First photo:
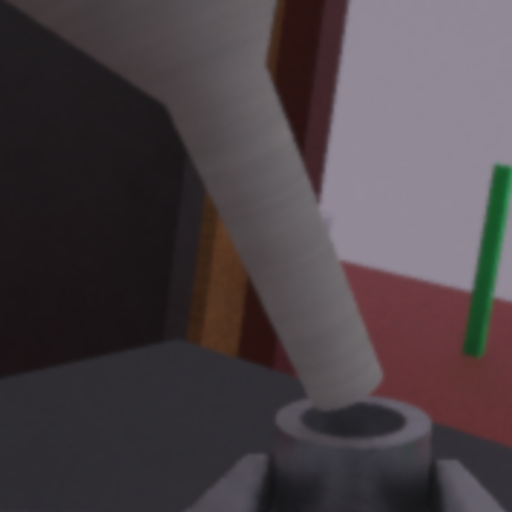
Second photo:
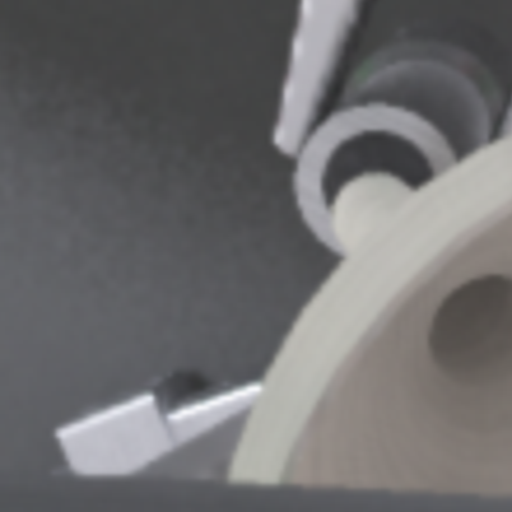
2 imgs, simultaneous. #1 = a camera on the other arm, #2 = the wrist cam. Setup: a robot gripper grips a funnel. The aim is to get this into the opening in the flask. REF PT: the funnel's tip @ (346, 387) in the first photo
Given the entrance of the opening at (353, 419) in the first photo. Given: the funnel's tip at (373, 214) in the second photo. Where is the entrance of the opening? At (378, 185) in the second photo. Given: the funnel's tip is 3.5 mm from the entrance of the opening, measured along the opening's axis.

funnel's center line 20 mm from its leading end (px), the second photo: (417, 260)
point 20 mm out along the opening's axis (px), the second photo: (344, 232)
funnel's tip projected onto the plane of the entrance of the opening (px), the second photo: (379, 206)
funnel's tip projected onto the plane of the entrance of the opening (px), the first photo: (345, 412)

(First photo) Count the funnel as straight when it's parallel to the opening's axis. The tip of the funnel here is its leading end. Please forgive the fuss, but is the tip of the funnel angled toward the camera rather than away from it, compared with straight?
No

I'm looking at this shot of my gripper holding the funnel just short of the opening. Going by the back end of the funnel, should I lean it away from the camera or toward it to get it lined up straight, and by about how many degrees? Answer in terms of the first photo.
Away from the camera, 10.3°
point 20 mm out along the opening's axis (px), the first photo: (358, 272)
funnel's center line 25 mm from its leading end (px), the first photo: (276, 225)

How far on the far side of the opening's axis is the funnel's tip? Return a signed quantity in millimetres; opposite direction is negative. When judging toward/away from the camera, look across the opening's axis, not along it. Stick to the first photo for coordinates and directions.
2.5

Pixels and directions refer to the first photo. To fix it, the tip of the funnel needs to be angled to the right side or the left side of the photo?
It needs to be angled to the left side.

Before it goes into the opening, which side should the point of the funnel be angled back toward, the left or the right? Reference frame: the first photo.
It should be angled back toward the left.
